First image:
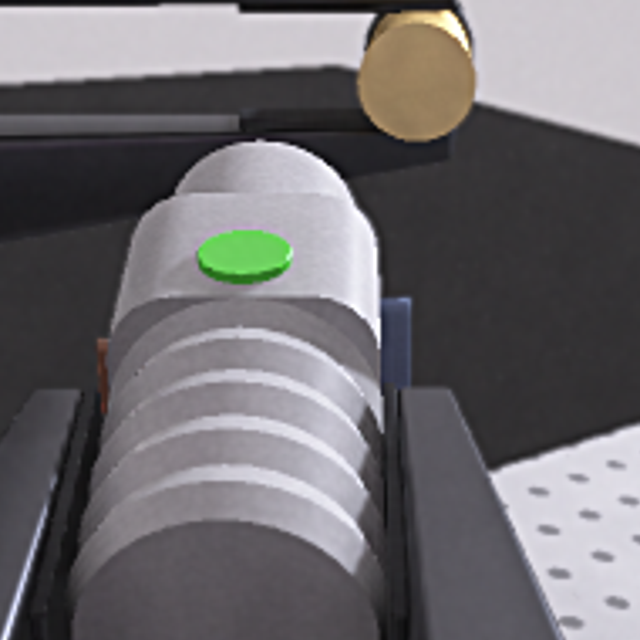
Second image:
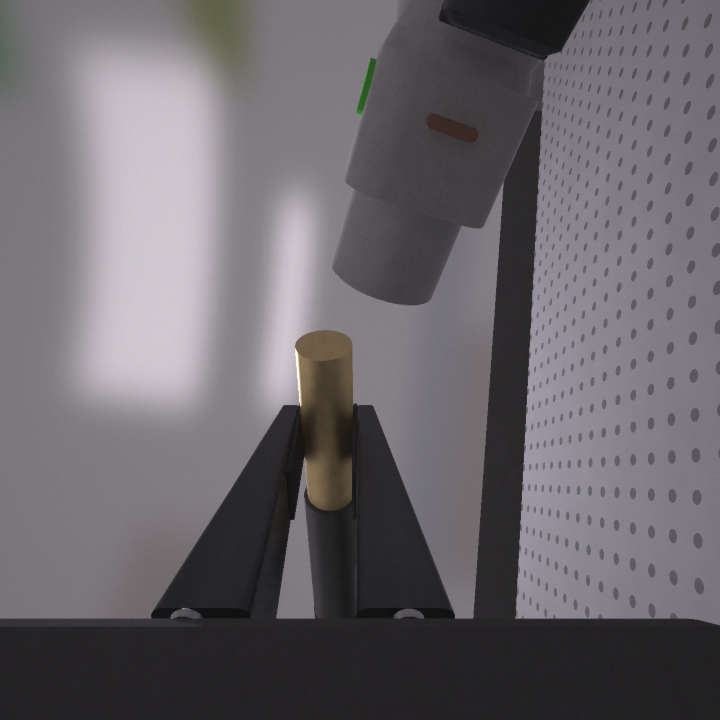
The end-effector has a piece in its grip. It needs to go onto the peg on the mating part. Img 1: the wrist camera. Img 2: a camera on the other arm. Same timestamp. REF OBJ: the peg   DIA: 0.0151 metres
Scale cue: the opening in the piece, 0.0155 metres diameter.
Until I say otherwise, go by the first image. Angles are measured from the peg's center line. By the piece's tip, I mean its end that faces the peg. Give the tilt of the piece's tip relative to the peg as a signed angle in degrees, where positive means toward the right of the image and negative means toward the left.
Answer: -3°
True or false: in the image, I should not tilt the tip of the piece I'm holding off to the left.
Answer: True
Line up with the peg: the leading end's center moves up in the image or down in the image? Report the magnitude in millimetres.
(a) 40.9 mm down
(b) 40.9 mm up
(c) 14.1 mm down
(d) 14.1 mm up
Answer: d
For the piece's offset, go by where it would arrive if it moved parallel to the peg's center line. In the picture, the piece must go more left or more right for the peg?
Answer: More right
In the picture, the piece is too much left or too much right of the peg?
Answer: Too much left
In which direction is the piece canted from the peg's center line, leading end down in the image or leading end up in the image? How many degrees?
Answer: 17 degrees up
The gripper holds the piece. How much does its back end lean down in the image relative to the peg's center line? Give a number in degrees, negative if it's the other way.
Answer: 17
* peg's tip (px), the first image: (417, 82)
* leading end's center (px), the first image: (263, 227)
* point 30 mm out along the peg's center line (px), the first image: (415, 107)
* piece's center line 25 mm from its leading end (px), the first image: (252, 341)
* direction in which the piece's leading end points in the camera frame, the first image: [0.02, -0.45, 0.89]
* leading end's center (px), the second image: (381, 279)
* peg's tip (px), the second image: (323, 344)
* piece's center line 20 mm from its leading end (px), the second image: (415, 183)
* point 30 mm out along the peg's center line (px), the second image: (318, 234)
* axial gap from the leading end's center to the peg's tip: 26.7 mm
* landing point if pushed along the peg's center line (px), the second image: (379, 384)
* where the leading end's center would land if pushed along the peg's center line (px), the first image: (282, 190)
